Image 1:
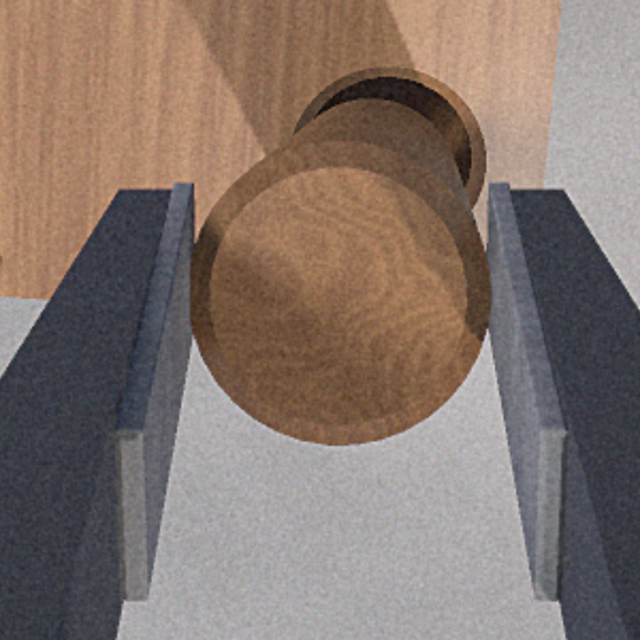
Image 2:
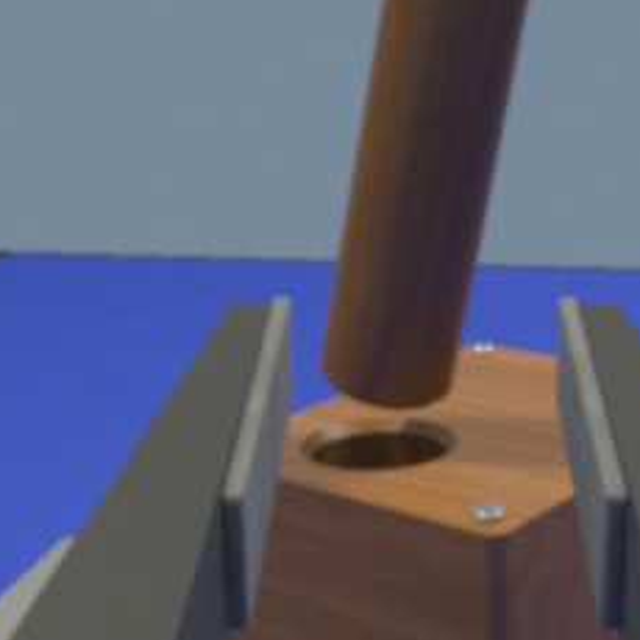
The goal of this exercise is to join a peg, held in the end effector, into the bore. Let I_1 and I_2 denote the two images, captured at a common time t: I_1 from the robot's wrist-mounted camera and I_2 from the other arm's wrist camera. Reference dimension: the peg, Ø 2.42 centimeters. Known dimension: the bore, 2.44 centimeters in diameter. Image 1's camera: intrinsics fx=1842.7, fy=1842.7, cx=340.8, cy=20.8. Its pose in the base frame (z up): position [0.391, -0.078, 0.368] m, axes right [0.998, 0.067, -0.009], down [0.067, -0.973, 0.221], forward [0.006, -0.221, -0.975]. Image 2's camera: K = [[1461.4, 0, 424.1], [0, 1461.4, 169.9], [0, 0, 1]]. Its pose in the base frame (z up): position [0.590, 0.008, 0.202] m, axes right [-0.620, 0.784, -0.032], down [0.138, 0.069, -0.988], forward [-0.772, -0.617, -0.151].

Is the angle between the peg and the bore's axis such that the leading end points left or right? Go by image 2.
left
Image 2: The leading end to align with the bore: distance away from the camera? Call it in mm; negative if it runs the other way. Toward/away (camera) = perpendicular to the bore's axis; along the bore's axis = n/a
-2
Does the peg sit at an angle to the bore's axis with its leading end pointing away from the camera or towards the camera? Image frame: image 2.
away
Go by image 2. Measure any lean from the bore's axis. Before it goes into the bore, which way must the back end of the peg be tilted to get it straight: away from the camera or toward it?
The back end must be tilted 7° away from the camera.
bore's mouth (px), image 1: (387,162)
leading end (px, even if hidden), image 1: (371,185)
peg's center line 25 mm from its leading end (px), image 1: (366,201)
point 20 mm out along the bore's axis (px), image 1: (389,207)
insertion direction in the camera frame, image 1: [0.01, -0.22, 0.98]
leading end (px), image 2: (384,385)
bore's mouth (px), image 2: (379,443)
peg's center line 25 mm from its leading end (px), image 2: (408,254)
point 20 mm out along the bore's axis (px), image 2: (374,334)
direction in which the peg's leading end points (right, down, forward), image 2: [-0.18, 0.95, 0.25]
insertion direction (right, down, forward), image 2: [0.03, 0.99, 0.15]
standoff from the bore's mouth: 10 mm
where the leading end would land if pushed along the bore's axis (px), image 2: (386,438)
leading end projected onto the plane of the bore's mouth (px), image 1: (370,164)
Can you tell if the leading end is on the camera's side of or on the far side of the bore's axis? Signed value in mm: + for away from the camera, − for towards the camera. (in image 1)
0
